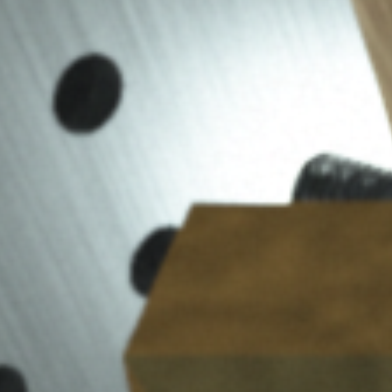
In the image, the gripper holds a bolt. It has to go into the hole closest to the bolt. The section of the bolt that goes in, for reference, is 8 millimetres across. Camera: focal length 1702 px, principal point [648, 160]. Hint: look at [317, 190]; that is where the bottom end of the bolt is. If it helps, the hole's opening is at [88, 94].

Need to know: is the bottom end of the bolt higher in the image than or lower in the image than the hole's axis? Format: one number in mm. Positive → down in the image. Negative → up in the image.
0
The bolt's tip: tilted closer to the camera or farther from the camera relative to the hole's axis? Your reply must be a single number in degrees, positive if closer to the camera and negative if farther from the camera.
-2.5
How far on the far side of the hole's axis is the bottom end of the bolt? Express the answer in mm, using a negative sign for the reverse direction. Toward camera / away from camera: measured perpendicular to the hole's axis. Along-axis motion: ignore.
1
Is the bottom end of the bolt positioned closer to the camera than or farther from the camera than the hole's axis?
Farther
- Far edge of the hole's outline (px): [118, 107]
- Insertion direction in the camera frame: [-0.81, -0.29, 0.51]
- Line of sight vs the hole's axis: 41.8 deg
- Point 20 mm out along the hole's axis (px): [224, 151]
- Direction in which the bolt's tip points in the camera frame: [-0.82, -0.21, 0.54]
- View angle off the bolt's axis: 47.3 deg
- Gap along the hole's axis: 31 mm
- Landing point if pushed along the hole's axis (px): [97, 98]
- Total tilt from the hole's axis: 5.0 deg
